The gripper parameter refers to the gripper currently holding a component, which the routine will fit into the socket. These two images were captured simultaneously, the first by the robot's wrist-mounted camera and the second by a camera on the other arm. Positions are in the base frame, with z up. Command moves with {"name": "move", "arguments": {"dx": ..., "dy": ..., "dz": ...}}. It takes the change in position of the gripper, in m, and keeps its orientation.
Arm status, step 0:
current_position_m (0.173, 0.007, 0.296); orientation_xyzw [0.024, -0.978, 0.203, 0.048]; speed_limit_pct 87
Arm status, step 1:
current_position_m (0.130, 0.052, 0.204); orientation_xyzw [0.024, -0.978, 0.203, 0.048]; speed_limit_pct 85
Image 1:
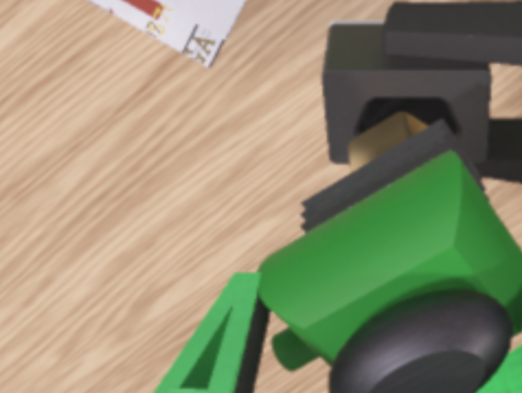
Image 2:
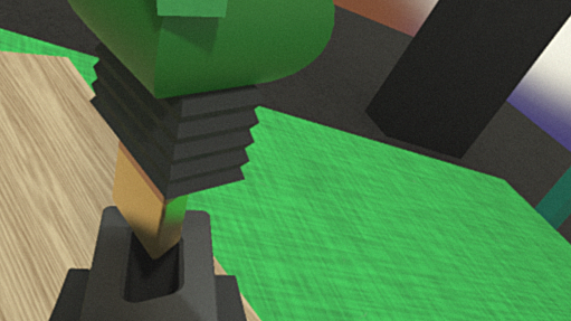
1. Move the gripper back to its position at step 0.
{"name": "move", "arguments": {"dx": 0.043, "dy": -0.045, "dz": 0.092}}
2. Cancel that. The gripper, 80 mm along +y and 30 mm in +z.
{"name": "move", "arguments": {"dx": 0.000, "dy": 0.080, "dz": 0.030}}
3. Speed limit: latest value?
85%
